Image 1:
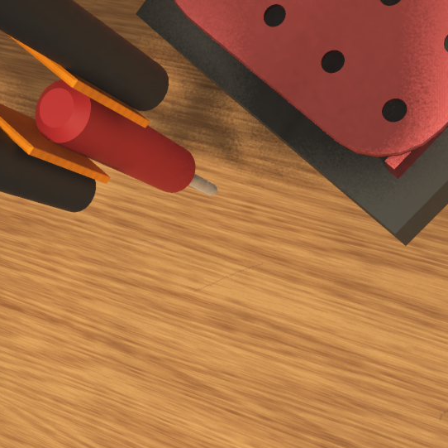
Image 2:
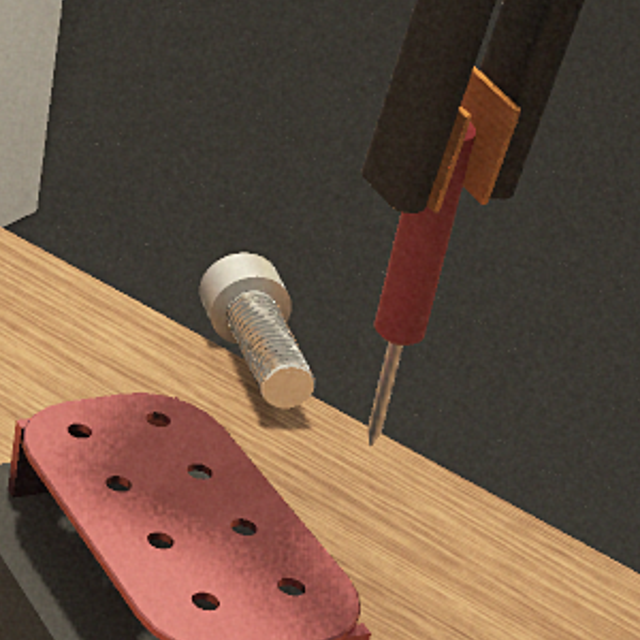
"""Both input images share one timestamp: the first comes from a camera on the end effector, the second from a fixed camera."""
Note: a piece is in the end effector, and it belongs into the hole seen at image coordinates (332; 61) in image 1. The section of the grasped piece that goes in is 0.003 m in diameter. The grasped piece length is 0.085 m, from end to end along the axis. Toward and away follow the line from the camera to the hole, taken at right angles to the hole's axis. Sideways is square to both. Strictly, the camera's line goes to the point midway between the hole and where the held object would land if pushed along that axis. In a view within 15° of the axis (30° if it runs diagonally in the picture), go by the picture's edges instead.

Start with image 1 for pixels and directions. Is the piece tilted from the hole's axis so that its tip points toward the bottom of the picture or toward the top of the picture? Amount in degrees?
down, 3 deg
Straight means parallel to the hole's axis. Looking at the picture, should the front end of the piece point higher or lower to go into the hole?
higher
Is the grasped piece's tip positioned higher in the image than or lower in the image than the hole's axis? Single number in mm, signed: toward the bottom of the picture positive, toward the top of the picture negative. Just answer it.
+30
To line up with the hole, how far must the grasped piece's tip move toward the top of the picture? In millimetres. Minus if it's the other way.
+30
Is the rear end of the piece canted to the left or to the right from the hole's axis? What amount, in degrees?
left, 2 deg
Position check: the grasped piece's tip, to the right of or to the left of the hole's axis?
left
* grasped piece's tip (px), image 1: (216, 192)
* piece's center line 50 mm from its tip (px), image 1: (141, 152)
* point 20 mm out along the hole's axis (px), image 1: (321, 37)
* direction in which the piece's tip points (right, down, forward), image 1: [0.46, 0.01, 0.89]
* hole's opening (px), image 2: (199, 471)
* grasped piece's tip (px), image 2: (370, 446)
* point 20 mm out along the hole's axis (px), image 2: (212, 394)
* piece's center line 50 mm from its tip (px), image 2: (416, 260)
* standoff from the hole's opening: 0 mm
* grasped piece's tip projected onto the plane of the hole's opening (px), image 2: (370, 446)
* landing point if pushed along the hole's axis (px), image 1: (217, 192)
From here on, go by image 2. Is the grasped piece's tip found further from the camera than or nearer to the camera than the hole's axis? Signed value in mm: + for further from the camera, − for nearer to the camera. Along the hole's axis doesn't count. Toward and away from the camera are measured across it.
+24
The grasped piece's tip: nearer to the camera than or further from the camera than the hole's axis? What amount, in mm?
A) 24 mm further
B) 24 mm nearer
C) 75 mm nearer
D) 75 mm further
A
